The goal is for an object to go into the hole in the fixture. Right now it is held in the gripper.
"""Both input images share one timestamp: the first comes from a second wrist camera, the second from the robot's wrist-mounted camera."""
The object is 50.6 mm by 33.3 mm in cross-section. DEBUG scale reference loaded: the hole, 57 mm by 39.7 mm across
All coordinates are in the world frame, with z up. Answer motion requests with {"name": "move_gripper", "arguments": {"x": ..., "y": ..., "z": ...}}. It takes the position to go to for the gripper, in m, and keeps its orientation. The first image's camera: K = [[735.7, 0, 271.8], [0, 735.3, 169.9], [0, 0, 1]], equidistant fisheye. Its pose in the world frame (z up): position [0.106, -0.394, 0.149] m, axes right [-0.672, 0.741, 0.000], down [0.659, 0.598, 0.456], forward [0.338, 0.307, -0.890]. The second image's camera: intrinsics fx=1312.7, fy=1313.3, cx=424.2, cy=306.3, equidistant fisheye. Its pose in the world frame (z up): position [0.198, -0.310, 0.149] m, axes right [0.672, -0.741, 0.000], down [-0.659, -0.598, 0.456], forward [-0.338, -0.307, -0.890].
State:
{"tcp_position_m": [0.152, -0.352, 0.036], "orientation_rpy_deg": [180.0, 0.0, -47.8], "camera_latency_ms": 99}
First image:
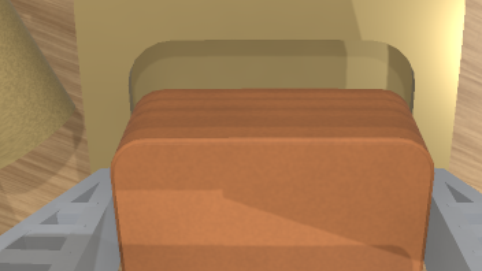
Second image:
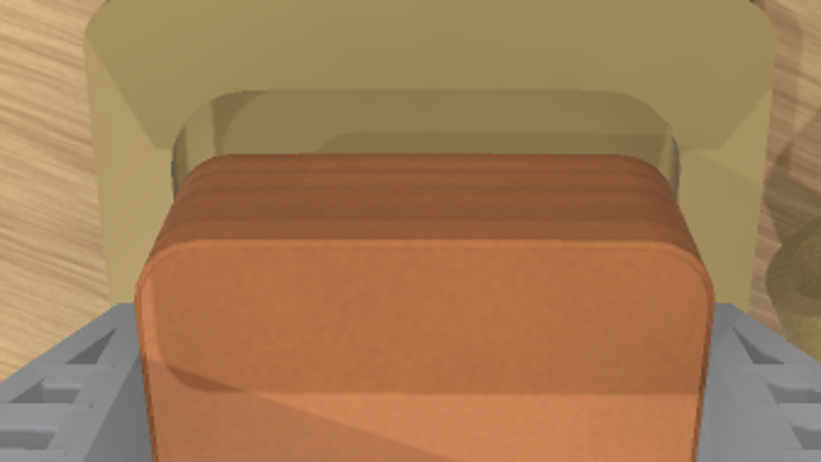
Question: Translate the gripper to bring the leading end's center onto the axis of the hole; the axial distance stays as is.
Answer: {"name": "move_gripper", "arguments": {"x": 0.151, "y": -0.353, "z": 0.036}}
